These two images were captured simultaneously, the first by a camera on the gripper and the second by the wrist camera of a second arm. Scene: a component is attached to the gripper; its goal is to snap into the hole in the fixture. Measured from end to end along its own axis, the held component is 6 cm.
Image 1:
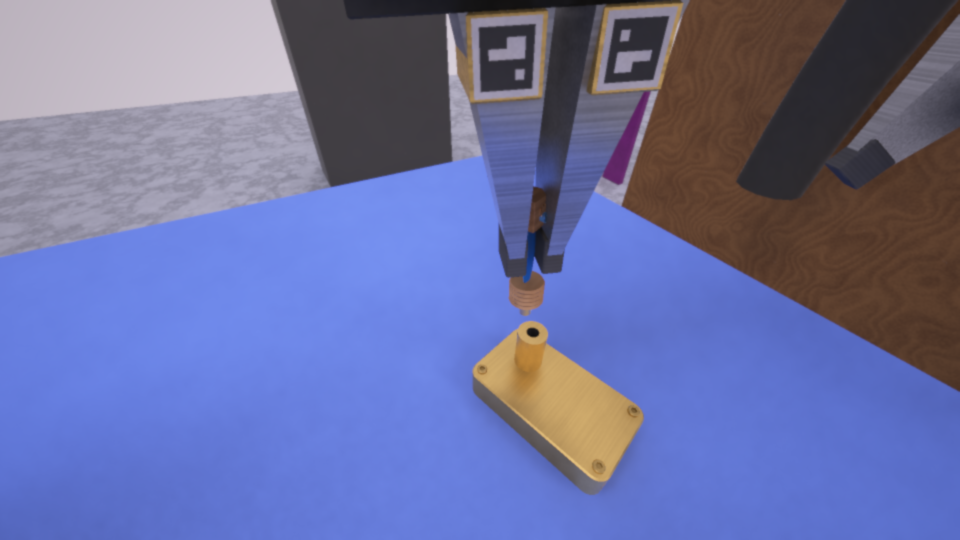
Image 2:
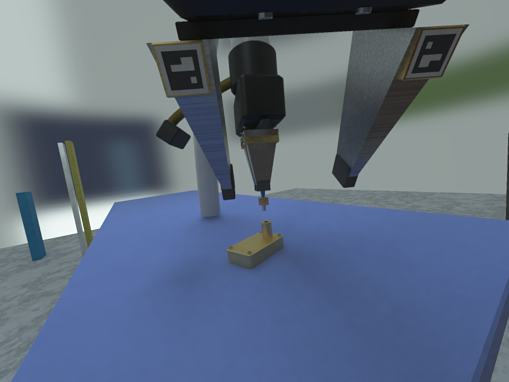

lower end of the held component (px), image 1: (524, 311)
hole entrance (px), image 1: (532, 332)
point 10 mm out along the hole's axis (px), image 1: (535, 318)
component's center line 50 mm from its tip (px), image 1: (531, 217)
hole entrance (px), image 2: (266, 221)
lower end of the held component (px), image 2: (264, 210)
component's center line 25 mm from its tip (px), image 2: (262, 193)
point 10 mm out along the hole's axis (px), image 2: (265, 215)
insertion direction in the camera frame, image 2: [0.11, 0.99, 0.11]
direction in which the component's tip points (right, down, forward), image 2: [0.08, 0.99, 0.06]
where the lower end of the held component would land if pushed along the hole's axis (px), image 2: (265, 220)
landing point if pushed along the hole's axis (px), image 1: (521, 332)

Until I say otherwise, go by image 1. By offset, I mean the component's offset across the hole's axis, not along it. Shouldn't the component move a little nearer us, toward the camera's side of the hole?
No

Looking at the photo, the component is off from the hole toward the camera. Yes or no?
Yes

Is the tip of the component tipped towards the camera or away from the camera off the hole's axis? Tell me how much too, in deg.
towards, 1°

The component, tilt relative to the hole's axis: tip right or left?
right

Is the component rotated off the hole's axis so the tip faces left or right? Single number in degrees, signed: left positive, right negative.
-3

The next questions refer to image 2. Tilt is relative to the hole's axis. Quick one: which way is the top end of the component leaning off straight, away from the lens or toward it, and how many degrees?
Away from the lens, 3°

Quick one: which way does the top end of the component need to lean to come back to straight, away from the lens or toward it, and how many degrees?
Toward the lens, 3°

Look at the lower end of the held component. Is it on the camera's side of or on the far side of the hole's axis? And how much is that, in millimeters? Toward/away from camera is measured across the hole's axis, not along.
far side, 5.5 mm
